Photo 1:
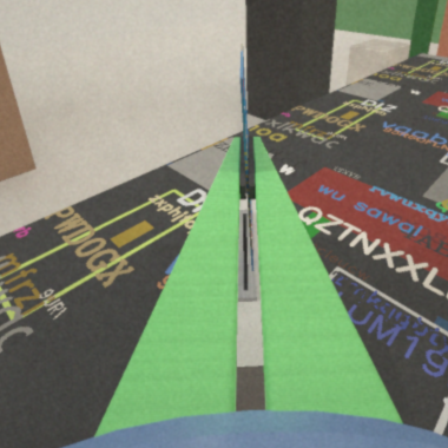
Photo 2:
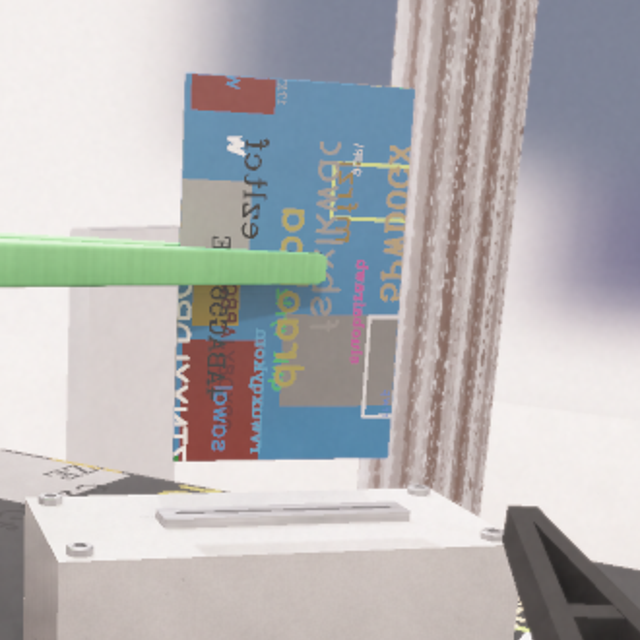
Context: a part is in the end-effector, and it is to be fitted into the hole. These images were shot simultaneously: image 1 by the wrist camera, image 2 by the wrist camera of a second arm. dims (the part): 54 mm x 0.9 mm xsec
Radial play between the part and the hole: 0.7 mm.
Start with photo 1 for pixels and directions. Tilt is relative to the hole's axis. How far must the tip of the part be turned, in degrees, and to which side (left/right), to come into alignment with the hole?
2.2 degrees, left
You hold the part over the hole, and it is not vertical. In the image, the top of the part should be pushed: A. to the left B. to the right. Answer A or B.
B
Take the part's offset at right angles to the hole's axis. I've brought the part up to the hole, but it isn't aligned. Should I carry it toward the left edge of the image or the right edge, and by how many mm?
The left edge, 3 mm
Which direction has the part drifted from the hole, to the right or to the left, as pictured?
It has drifted to the right.
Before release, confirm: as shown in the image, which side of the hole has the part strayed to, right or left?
Right
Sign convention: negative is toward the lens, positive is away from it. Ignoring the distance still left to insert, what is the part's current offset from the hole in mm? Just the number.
-3
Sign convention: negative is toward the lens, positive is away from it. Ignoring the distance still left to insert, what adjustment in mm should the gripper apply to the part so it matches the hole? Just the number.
3
